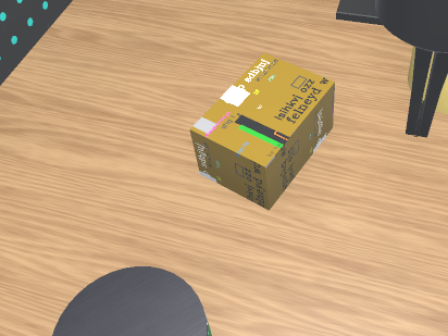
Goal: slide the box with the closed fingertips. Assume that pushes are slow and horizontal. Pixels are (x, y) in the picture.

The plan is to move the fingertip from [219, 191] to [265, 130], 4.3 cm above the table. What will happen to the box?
It slides, and turns counterclockwise by about 15° (seen from above).
